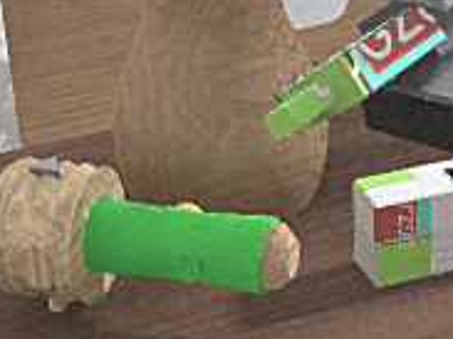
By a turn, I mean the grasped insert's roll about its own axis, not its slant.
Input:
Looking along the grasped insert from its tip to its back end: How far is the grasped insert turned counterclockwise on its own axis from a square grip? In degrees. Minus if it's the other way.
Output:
32
